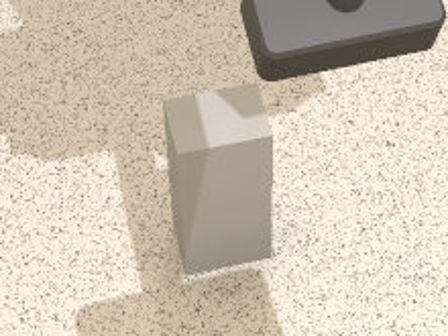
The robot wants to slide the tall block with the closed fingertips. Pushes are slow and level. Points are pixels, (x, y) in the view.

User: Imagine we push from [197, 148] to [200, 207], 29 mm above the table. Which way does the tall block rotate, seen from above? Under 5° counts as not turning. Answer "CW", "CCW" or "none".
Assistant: CCW
